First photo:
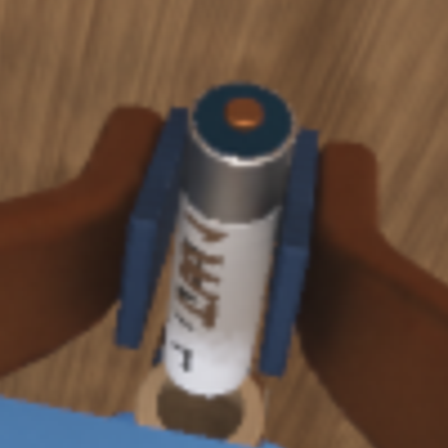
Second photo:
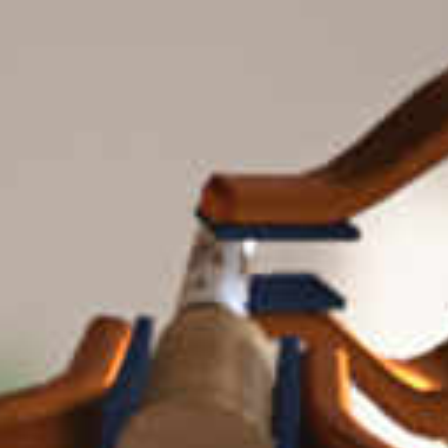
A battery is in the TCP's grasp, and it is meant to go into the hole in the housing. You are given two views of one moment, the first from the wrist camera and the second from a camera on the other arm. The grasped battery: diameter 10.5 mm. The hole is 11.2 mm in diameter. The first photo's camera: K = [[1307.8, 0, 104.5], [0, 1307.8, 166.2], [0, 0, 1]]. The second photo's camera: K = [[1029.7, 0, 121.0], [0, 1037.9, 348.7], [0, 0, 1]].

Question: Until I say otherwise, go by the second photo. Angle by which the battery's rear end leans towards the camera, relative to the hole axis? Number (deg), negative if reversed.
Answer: 0.0
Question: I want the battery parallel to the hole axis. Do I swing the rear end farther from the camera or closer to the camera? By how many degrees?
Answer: 0.0°
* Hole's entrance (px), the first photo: (200, 405)
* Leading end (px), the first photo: (206, 358)
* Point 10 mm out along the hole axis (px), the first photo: (206, 364)
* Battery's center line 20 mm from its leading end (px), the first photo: (221, 263)
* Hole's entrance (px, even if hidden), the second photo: (212, 361)
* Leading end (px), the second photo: (206, 333)
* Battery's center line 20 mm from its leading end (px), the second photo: (215, 285)
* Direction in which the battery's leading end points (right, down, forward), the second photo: [-0.14, 0.40, -0.91]
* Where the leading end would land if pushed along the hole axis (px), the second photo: (202, 358)
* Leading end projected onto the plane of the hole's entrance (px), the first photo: (201, 395)
